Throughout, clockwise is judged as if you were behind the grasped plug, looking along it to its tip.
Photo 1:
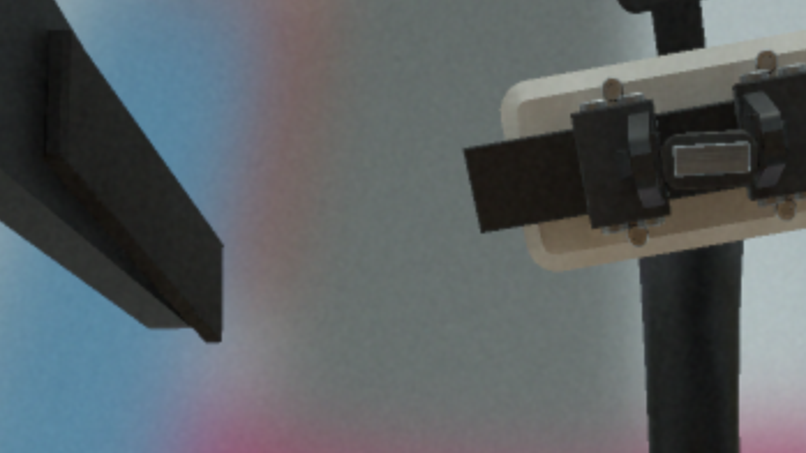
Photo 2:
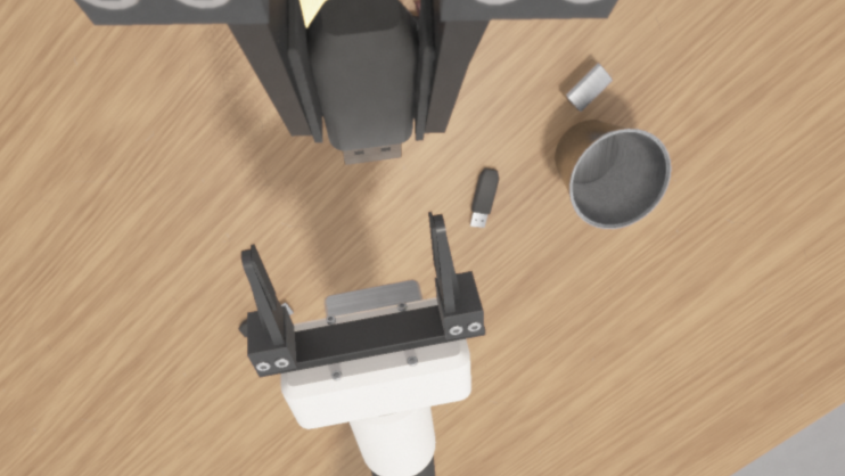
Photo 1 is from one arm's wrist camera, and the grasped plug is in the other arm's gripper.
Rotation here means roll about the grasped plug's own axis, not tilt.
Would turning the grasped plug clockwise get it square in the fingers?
Yes

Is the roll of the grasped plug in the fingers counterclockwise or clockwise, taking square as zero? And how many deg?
6° counterclockwise
